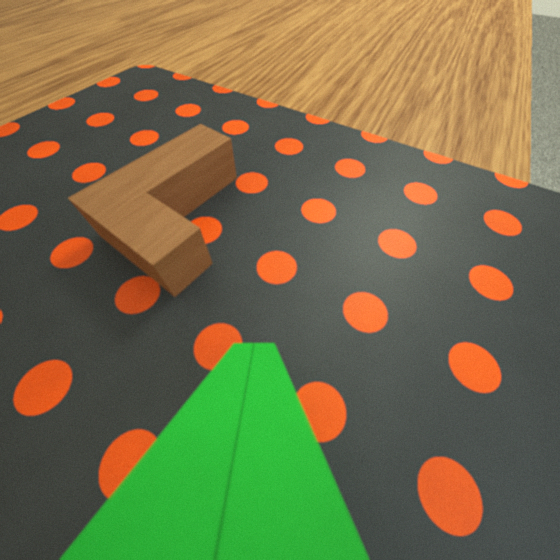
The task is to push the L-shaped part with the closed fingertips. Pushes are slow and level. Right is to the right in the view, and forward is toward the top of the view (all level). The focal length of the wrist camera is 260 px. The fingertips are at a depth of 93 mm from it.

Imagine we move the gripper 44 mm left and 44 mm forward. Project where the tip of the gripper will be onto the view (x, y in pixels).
(159, 255)

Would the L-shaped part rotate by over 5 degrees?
Yes
